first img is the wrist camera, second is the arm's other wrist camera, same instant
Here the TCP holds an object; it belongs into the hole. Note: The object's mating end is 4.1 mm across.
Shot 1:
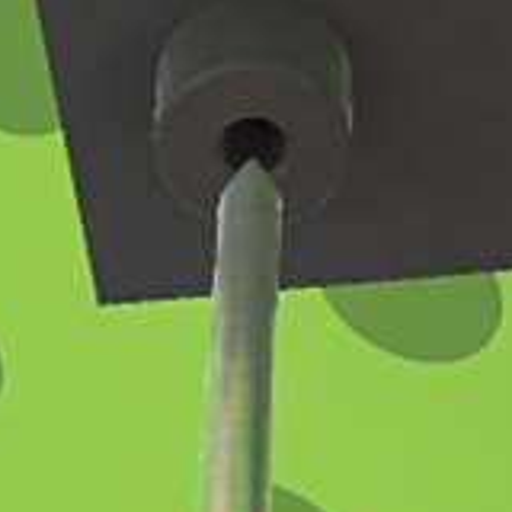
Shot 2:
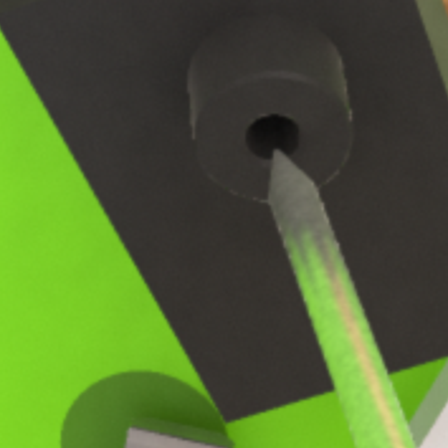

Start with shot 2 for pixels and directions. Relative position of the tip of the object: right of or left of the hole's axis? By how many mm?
0.1 mm right

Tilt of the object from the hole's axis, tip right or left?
Left

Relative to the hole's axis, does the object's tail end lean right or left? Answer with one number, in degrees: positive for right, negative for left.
8

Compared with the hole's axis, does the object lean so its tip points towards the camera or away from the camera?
Away

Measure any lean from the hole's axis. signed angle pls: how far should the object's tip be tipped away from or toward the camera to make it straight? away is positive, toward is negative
-2°
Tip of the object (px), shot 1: [252, 162]
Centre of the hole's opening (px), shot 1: [253, 150]
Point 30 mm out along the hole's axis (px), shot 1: [248, 435]
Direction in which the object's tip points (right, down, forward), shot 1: [0.04, -0.59, 0.81]
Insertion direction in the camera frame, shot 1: [0.02, -0.70, 0.71]
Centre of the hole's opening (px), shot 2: [273, 141]
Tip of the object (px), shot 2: [276, 152]
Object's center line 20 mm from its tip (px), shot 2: [330, 297]
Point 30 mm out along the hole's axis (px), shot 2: [303, 385]
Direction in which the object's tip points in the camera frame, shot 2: [-0.27, -0.71, 0.64]
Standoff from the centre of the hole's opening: 1.7 mm
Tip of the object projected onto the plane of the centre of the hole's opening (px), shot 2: [275, 140]
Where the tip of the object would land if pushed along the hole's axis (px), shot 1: [253, 148]
